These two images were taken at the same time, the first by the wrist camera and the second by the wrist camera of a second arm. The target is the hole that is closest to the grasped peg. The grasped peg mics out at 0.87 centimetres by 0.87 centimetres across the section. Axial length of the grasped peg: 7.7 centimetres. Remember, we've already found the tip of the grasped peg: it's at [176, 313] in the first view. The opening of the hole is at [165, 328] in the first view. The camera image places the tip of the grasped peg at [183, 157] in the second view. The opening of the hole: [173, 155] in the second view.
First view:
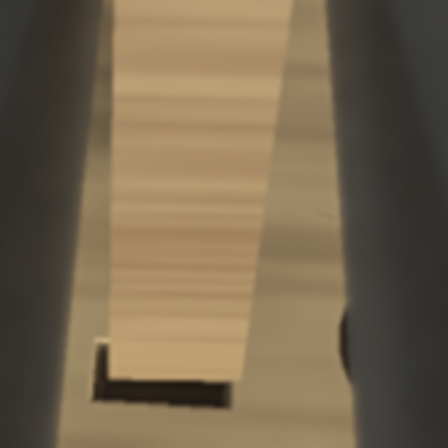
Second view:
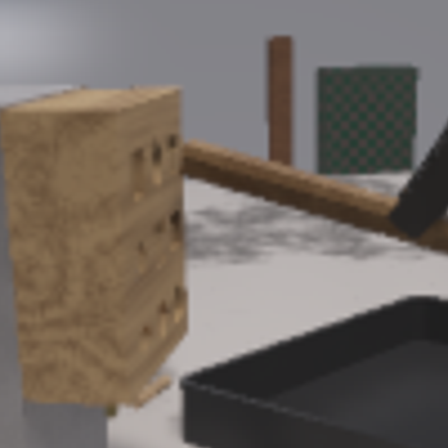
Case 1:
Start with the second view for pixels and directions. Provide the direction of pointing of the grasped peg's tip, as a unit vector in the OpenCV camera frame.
[-0.95, -0.30, 0.09]

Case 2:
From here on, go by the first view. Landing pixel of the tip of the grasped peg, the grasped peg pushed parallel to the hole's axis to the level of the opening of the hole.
[176, 320]

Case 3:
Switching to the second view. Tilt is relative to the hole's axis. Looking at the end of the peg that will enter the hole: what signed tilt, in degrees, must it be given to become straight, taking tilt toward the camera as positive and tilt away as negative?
-2°

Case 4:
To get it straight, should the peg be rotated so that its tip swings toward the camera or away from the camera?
Away from the camera

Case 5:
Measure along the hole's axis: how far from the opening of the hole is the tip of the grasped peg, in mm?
3 mm

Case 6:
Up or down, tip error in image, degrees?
Up 15°

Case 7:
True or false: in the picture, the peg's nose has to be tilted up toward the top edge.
False

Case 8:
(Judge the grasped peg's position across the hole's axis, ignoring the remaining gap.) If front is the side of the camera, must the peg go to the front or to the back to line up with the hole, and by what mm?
To the back, 1 mm.

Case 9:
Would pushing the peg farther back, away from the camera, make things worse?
No

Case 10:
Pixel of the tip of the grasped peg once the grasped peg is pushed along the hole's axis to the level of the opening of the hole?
[173, 157]

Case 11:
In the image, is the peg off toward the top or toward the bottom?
Bottom

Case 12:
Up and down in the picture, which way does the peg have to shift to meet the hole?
Up

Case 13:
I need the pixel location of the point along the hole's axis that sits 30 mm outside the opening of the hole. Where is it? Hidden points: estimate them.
[291, 156]

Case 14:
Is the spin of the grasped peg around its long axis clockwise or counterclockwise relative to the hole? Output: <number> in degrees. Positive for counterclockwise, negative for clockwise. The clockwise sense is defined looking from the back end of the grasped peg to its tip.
2

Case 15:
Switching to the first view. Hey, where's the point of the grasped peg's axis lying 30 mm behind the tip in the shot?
[193, 75]

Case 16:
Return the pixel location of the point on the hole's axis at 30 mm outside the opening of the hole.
[165, 242]

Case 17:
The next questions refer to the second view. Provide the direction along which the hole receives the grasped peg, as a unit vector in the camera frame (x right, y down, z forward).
[-0.98, -0.05, 0.18]

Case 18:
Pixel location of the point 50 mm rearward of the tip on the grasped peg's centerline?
[375, 214]
